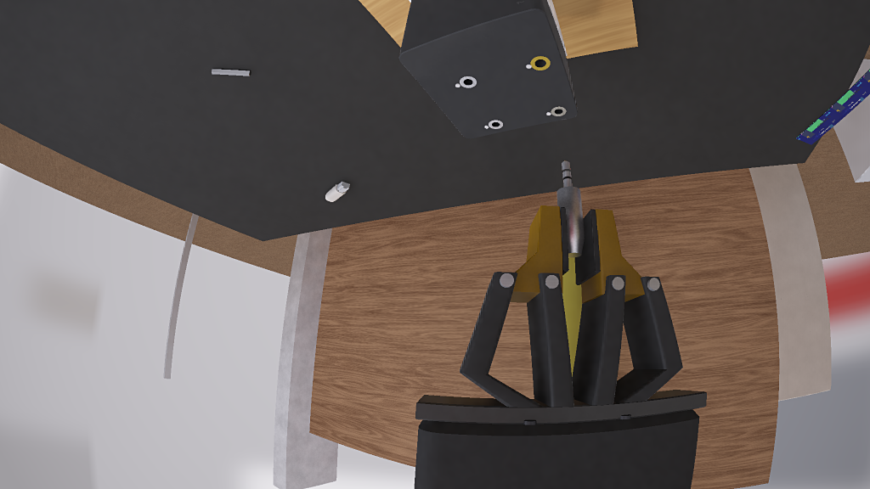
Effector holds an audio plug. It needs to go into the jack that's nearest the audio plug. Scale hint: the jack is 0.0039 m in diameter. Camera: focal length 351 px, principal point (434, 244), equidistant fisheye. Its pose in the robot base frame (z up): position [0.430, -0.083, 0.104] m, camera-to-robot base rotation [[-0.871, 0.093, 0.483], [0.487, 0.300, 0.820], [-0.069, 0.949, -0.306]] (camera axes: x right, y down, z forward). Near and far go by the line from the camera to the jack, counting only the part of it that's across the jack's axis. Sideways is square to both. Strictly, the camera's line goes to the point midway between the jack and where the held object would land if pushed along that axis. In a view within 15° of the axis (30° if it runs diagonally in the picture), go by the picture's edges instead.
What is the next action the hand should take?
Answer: It's lined up and straight, so push it straight in.

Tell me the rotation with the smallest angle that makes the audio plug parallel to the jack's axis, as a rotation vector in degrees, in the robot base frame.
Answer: [0, 0, 0]

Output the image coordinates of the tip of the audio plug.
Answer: (565, 162)

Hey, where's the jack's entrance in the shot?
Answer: (558, 111)

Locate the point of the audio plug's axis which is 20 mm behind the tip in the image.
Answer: (569, 205)

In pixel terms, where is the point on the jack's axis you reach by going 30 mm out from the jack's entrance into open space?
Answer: (565, 167)

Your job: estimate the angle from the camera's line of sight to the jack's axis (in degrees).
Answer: 51°

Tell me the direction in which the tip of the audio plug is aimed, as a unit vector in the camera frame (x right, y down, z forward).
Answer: [0.07, -0.95, 0.31]

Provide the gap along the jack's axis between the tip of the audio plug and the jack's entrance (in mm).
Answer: 27.6 mm

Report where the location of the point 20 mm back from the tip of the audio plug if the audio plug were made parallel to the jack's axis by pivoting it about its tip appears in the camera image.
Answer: (569, 205)

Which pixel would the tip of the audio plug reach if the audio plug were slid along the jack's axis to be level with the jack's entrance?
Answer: (558, 111)
